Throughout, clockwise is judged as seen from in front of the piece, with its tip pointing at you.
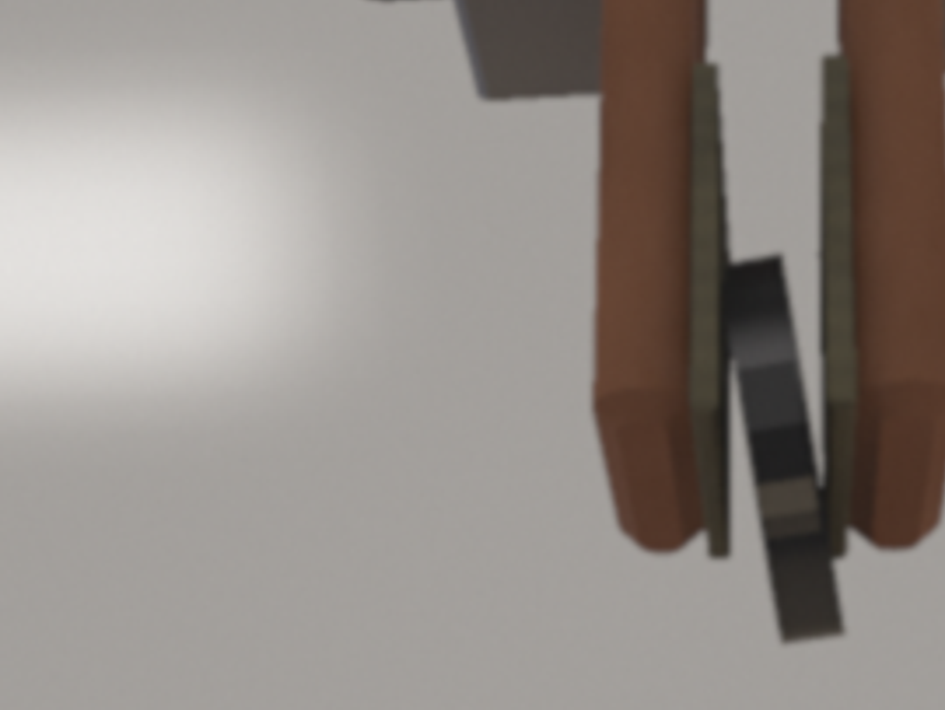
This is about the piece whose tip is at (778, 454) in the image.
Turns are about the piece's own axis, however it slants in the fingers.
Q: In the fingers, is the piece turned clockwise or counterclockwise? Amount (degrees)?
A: 8 deg counterclockwise

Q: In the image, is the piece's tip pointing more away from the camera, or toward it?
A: Toward
